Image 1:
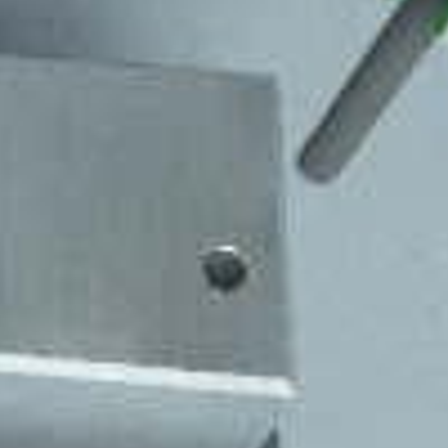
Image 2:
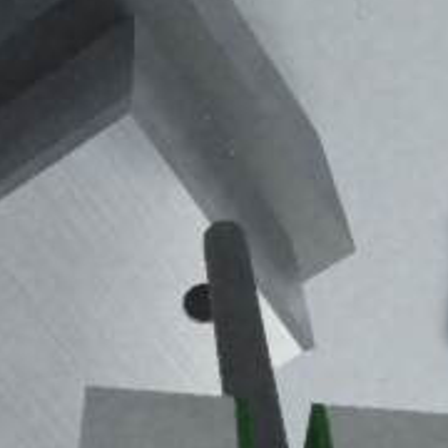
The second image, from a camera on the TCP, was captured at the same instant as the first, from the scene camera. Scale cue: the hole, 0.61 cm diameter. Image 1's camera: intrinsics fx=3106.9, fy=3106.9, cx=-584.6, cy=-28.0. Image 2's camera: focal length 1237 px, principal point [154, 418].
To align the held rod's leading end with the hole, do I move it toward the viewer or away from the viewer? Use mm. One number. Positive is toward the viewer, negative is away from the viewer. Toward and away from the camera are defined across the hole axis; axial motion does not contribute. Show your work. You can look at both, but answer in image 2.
Image 2: tip at [224, 238], hole at [204, 303]
Image 1: tip at [316, 166], hole at [224, 269]
Let g be the gap along the axis, d the offset away from image 2's camera, and s the offset to the right in image 2
s ≈ 3.6 mm
In image 2 it looks -8.3 mm out along the axis: 0.47 g + 0.88 d - 0.02 s = -8.3
In image 1 it looks 17.9 mm out along the axis: 0.48 g - 0.88 d + 0.03 s = 17.9
Solving: g = 10.1 mm, d = -14.7 mm
So: -14.7
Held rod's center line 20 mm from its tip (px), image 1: [362, 100]
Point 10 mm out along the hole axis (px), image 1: [243, 238]
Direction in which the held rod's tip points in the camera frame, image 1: [-0.04, 0.48, 0.88]
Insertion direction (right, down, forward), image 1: [-0.03, 0.49, 0.87]
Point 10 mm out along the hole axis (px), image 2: [207, 337]
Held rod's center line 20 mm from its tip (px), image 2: [236, 310]
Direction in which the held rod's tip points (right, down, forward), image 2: [-0.02, -0.55, 0.84]
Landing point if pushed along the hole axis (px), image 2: [220, 207]
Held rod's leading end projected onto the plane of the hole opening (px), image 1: [295, 199]
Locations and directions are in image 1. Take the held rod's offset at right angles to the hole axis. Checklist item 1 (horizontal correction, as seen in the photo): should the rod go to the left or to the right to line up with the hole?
Left
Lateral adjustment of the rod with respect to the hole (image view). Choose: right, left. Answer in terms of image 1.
Left
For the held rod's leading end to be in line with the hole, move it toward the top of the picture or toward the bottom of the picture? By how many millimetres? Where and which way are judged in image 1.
Down, 10.4 mm
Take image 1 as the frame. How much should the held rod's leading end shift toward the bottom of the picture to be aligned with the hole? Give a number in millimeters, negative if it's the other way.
10.4
